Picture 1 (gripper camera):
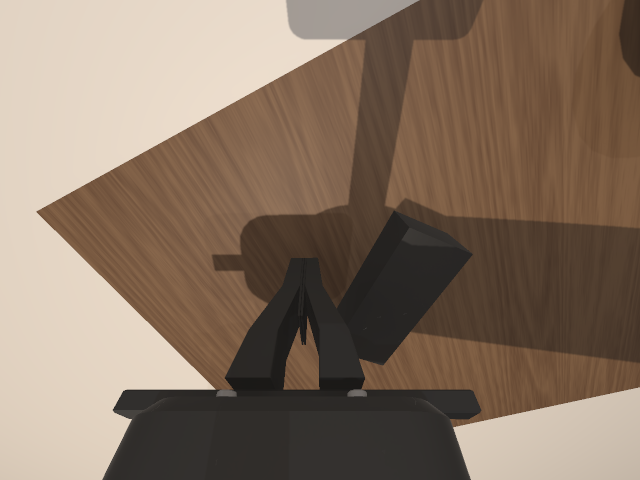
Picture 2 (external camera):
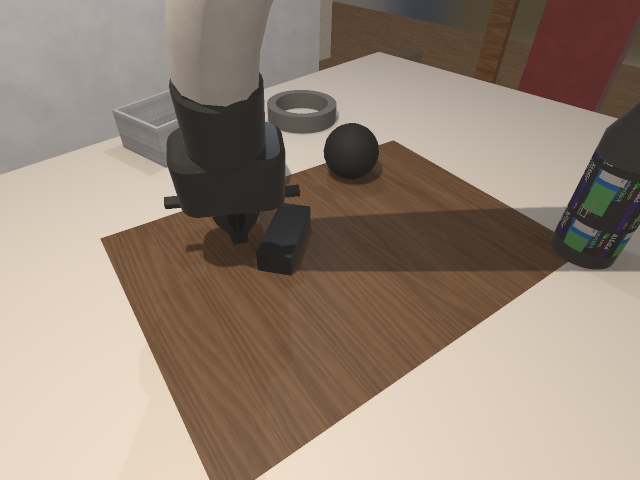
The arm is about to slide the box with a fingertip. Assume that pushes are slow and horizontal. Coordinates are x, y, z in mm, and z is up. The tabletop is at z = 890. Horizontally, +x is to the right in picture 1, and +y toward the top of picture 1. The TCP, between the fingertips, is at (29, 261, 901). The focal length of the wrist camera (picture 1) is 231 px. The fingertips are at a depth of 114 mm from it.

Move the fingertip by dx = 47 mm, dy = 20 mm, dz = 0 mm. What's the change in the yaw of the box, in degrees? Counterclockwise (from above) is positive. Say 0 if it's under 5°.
-26

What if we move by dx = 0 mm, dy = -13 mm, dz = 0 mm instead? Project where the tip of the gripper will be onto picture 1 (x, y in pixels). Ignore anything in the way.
(306, 295)

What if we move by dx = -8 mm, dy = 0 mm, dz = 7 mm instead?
(287, 283)
